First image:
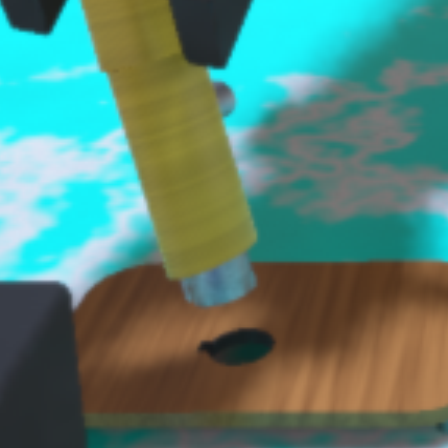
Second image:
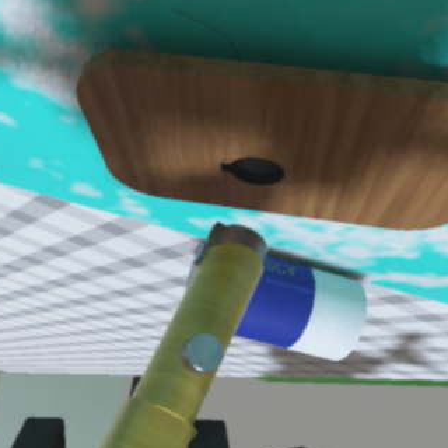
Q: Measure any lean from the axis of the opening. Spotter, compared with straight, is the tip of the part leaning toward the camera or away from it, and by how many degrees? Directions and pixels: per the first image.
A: Toward the camera, 14.6°
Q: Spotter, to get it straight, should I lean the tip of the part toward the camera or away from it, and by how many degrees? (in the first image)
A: Away from the camera, 14.6°
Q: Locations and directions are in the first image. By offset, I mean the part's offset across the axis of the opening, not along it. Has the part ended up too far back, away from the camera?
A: No
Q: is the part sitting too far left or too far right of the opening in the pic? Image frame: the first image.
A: too far left
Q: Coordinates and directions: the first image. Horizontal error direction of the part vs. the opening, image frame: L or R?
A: L
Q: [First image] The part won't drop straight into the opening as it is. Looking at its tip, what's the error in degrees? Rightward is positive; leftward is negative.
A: +9.4°
